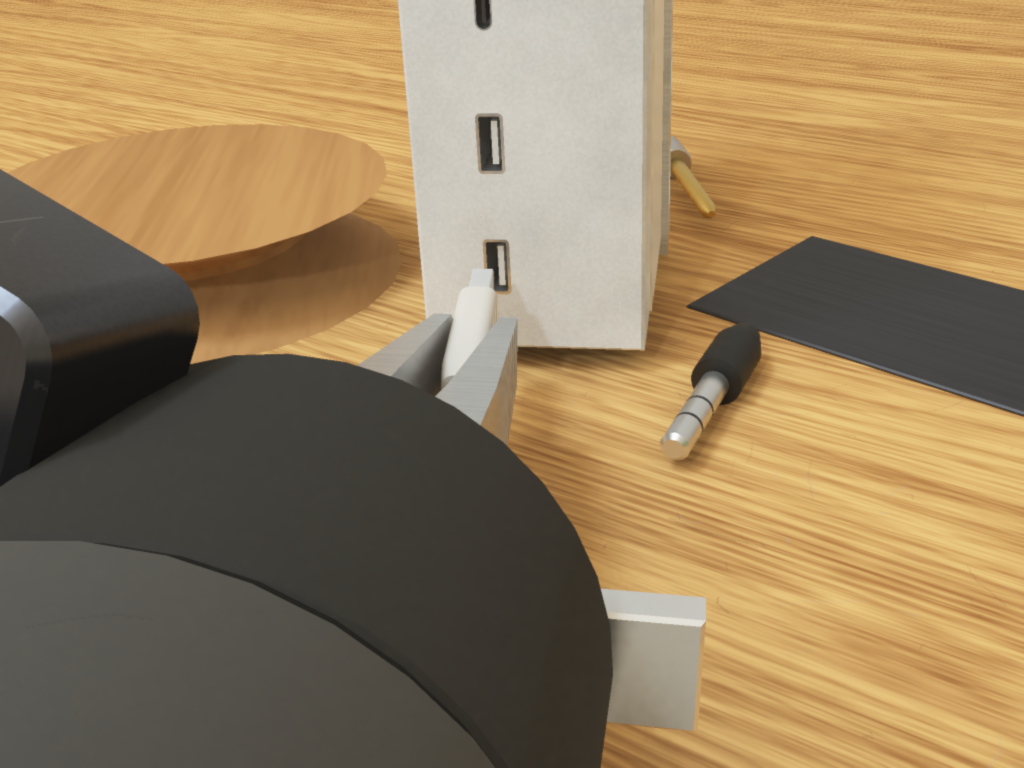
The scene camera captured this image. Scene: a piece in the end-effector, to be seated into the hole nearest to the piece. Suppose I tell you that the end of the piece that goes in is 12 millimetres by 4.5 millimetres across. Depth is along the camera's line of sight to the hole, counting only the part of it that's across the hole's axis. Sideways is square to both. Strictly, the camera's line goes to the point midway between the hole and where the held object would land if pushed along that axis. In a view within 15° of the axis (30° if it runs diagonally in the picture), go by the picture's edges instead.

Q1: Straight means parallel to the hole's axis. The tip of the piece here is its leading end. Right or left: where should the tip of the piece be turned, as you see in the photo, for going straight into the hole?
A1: right

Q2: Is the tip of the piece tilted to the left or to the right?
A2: The tip is tilted to the left.

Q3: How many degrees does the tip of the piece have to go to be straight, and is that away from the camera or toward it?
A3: 2.2°, toward the camera

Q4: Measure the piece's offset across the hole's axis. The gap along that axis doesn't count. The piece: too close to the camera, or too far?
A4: Too far

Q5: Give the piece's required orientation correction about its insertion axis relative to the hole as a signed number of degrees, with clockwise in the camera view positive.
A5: -1.8°

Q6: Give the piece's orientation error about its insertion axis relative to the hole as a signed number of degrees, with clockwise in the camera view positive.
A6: 1.8°
